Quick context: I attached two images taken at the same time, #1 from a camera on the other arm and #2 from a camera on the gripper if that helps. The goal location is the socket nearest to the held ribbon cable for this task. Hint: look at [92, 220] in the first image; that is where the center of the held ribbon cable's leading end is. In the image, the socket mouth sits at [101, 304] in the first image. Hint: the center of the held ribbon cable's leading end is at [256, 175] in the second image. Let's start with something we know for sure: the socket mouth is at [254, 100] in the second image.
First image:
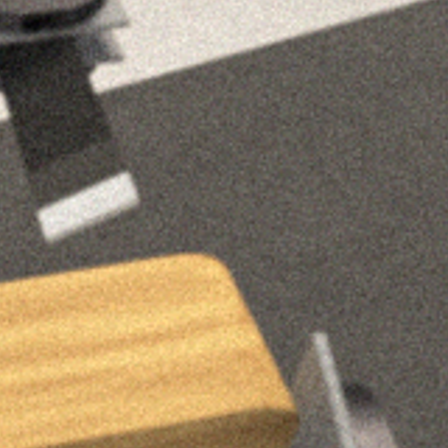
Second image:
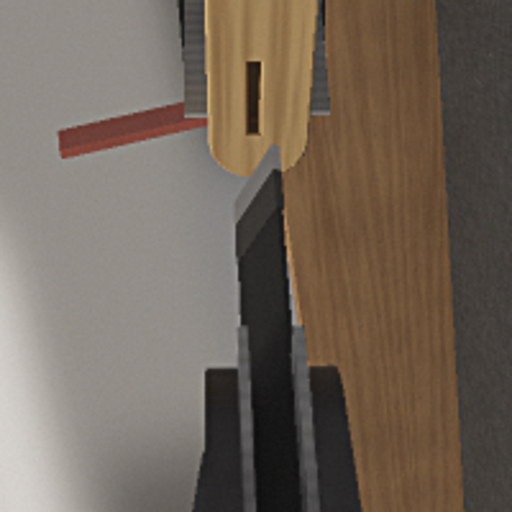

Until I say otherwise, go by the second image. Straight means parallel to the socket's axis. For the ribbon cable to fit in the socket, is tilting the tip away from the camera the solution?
Yes
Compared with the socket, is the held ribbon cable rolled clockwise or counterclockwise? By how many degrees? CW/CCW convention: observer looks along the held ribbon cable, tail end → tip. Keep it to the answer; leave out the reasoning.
24.4 degrees clockwise
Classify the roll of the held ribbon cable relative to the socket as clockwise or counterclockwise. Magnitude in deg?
24.4 degrees clockwise
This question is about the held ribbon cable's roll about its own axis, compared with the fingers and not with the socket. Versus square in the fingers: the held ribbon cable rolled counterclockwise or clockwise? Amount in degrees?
24.4 degrees clockwise
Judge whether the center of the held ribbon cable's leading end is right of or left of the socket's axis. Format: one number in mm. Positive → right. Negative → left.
0
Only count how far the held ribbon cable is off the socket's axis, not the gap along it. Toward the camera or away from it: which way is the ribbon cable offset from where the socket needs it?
Away
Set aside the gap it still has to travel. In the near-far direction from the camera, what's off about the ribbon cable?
It's too far from the camera.
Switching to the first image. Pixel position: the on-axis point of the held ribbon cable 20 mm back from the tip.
[51, 102]
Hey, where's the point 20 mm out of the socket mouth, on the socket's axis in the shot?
[49, 170]
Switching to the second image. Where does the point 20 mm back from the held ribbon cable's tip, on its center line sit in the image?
[263, 308]
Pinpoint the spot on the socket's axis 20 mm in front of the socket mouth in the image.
[261, 213]
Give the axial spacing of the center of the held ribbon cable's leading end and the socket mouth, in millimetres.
11
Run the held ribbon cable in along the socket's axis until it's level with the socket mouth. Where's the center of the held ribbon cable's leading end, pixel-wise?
[252, 115]
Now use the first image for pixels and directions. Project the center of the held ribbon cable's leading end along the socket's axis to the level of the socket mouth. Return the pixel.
[124, 299]
